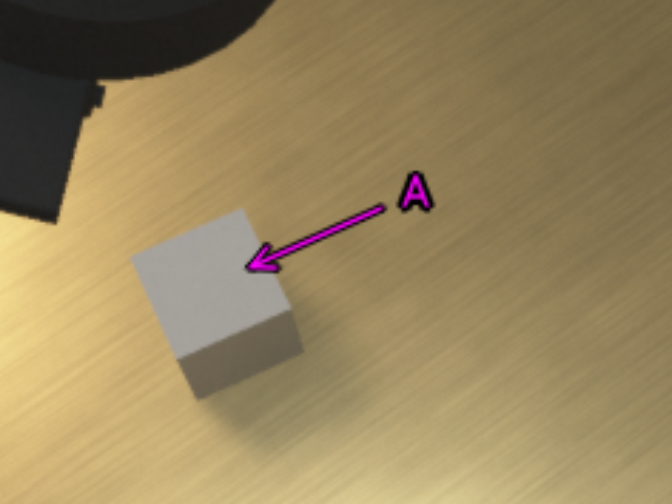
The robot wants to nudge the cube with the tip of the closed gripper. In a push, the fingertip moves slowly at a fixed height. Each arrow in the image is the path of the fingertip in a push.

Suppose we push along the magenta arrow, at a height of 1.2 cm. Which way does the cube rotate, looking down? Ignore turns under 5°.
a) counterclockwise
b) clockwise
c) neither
a

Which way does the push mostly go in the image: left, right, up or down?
left

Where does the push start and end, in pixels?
From (381, 208) to (251, 266)
